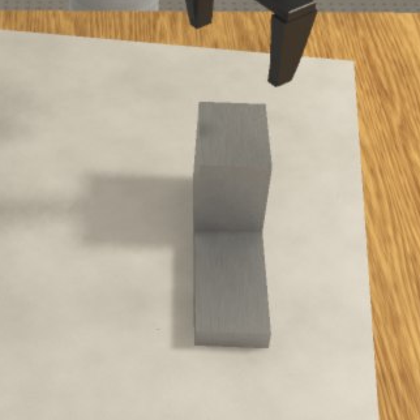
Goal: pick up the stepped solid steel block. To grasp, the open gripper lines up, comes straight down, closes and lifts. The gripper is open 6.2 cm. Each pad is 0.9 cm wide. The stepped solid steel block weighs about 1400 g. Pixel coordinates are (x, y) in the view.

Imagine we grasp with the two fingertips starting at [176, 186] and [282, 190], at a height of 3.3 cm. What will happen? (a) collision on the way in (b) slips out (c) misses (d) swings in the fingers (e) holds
e
